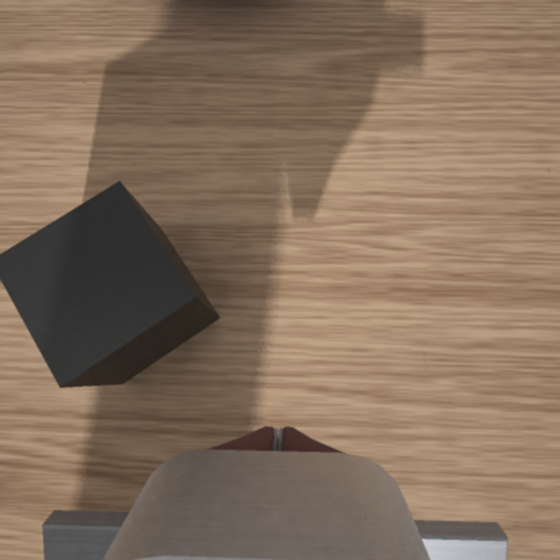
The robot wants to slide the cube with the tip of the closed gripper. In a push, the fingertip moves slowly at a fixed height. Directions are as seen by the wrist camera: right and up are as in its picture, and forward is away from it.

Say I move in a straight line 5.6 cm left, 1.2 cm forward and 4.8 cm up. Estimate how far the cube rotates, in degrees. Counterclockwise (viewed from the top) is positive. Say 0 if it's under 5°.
0
